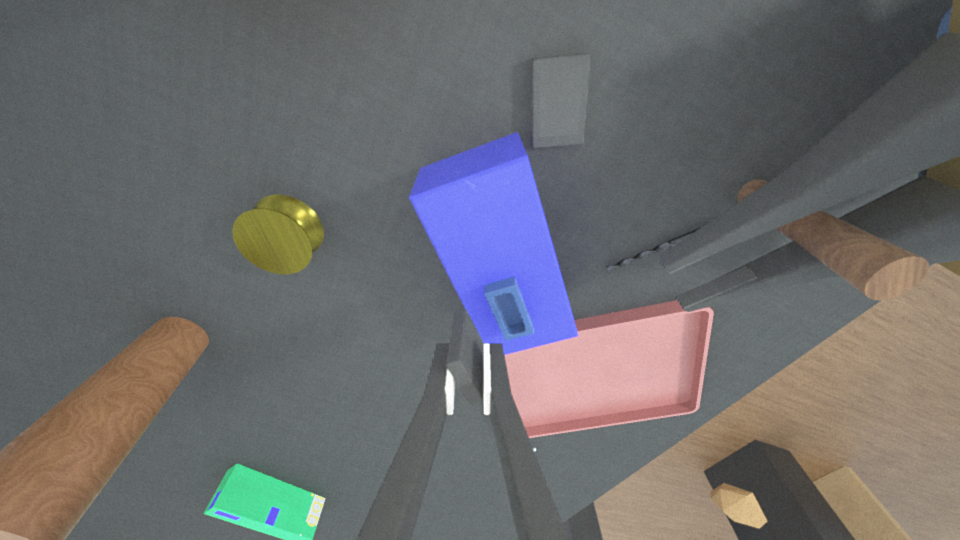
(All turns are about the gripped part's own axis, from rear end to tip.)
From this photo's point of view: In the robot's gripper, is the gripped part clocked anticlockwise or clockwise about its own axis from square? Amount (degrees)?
23° anticlockwise
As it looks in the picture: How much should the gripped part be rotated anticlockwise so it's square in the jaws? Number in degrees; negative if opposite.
-23
